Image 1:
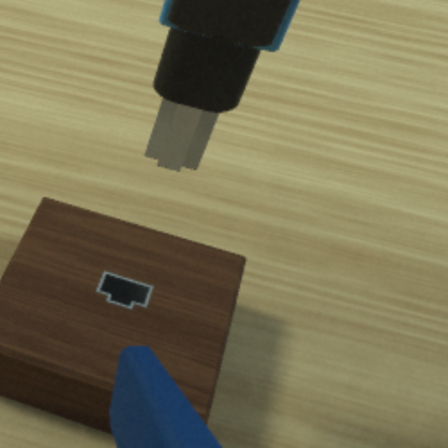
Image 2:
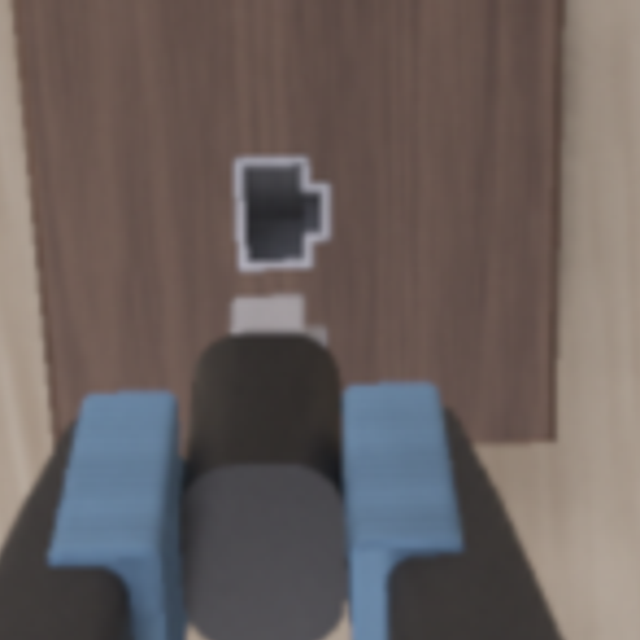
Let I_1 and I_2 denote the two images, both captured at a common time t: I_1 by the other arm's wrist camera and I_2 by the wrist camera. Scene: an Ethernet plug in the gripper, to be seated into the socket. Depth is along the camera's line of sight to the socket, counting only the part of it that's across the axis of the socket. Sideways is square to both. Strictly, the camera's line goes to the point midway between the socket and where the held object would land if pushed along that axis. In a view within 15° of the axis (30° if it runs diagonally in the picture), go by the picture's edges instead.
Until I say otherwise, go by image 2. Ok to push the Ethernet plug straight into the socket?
Yes. It's lined up and straight, so slide it straight in.
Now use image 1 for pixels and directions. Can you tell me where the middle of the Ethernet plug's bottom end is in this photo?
(173, 155)
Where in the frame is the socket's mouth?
(124, 289)
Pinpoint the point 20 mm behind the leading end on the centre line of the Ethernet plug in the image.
(204, 67)
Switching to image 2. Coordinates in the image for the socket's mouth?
(273, 213)
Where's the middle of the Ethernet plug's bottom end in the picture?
(270, 351)
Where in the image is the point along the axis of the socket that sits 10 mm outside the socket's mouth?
(272, 243)
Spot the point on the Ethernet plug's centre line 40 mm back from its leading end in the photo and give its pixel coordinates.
(263, 546)
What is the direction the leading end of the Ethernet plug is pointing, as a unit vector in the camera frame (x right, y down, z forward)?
[0.00, -0.42, 0.91]
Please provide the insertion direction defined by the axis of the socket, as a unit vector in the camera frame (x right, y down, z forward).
[0.00, -0.42, 0.91]
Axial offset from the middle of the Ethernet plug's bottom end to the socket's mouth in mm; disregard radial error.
40.3 mm
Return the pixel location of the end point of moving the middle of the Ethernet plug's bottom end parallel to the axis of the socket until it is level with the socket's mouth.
(273, 213)
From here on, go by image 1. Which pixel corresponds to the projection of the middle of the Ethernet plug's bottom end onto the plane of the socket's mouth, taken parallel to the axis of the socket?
(124, 289)
